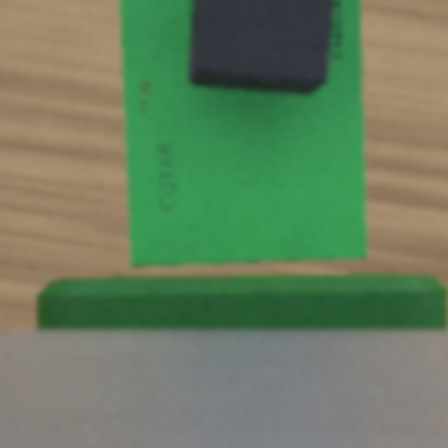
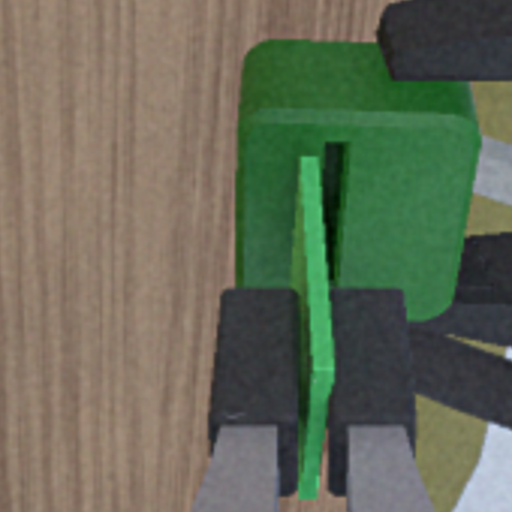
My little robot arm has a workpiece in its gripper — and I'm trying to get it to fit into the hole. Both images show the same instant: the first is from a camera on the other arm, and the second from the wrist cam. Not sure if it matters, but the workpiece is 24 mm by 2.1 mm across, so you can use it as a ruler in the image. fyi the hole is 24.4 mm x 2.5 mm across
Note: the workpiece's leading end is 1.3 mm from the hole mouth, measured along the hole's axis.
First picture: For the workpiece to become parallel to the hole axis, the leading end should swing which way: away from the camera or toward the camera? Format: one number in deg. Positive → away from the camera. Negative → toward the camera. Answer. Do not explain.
-3
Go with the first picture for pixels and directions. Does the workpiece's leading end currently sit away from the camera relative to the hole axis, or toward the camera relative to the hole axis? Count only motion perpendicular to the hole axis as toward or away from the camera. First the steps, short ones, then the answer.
The first picture: leading end at (248, 262), hole at (251, 276)
The second picture: leading end at (302, 225), hole at (329, 219)
Let g be the gap along the axis, d the offset away from the first picture's camera, and s the offset to the right in the first picture
s ≈ -0.3 mm
In the first picture it looks 1.4 mm out along the axis: 1.0 g + 0.01 d = 1.4
In the second picture it looks -3.5 mm across the axis (right is positive): -0.99 d + 0.15 s = -3.5
Solving: g = 1.4 mm, d = 3.5 mm
So: Away
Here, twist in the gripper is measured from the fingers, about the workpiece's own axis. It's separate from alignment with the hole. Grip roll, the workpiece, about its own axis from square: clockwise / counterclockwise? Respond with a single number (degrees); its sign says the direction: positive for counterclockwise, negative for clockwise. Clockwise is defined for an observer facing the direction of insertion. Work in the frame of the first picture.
-4
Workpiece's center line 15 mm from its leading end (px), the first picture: (243, 113)
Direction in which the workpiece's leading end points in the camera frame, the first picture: [0.03, 0.99, 0.12]
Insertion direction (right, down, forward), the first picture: [0.01, 1.00, 0.07]
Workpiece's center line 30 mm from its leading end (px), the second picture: (314, 423)
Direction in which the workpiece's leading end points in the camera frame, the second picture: [-0.05, -0.64, 0.77]
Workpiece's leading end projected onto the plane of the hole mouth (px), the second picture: (302, 218)
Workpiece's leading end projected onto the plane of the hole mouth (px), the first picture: (248, 275)
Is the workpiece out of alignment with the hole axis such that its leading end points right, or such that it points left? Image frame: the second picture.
Left
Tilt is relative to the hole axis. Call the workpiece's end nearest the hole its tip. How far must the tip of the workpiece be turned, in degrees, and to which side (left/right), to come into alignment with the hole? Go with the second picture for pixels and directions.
3 degrees, right
